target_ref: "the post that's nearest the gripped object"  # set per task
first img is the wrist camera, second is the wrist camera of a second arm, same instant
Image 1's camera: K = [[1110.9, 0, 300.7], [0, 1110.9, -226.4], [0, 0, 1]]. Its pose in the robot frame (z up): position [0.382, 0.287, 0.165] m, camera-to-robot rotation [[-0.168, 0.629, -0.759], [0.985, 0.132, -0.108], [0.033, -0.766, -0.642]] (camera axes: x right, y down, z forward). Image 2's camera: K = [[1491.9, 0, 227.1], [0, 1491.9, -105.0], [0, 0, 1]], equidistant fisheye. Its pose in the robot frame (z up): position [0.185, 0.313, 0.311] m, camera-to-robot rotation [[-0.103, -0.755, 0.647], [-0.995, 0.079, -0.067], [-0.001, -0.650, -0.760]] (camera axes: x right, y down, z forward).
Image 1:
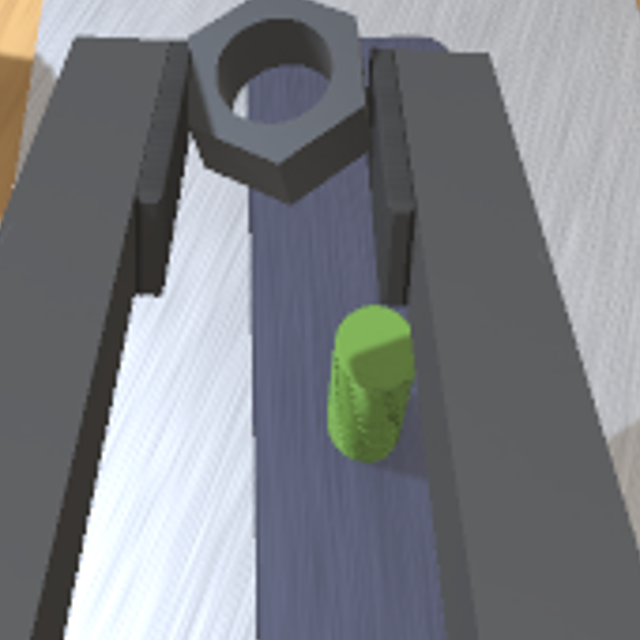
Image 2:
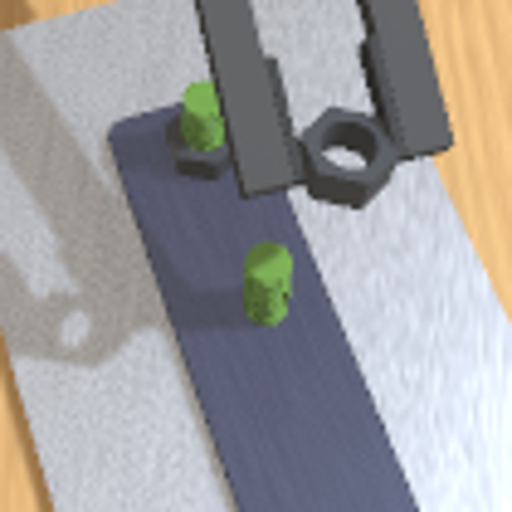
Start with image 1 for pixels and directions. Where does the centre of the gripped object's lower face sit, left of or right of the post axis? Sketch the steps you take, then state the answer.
Bottom at [286, 114], post at [377, 345]
Gap along the axis ≈ 39.8 mm
Pushed straight on, it lands at [278, 303]
Its miss has a component of 102.8 px left
Scale that way ≈ 8.45 px/mm
Offset = 102.8 / 8.45 = 12.2 mm
Answer: Left
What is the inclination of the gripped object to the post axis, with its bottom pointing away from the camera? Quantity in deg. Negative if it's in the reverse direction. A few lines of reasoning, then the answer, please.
Bottom at [286, 114]
10 mm back along its center line: [271, 60]
If it were straight, that would be at [289, 52]
The difference has a component of 8.7 px toward the camera
At about 9.2 px/mm, that's 8.7 / 9.2 = 0.9 mm
Its back end leans asin(0.9 / 10) = 5° that way, so its bottom points away from the camera
Answer: 5
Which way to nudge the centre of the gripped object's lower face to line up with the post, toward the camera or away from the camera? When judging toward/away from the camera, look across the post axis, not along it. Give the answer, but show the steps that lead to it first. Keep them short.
Image 1: bottom at [286, 114], post at [377, 345]
Image 2: bottom at [340, 171], post at [268, 261]
Let g be the gap along the axis, d the offset away from image 1's camera, and s the offset to the right in image 1
s ≈ -12.2 mm
In image 1 it looks 17.6 mm out along the axis: 0.4 g + 0.91 d + 0.1 s = 17.6
In image 2 it looks 17.2 mm out along the axis: 0.45 g - 0.88 d - 0.18 s = 17.2
Solving: g = 39.7 mm, d = 3.2 mm
Answer: Toward
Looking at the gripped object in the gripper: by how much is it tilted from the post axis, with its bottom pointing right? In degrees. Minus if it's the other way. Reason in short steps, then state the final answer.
Bottom at [286, 114]
10 mm back along its center line: [271, 60]
If it were straight, that would be at [289, 52]
The difference has a component of 16.0 px left
At about 10.93 px/mm, that's 16.0 / 10.93 = 1.5 mm
Its back end leans asin(1.5 / 10) = 9° that way, so its bottom points right
Answer: 9
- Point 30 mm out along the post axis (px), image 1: [400, 214]
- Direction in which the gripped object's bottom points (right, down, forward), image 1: [0.13, 0.71, 0.69]
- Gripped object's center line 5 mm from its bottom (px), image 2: [346, 155]
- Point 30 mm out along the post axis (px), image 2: [272, 191]
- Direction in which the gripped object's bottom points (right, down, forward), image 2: [-0.13, 0.73, 0.67]
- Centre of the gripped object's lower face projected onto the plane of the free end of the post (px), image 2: [328, 267]
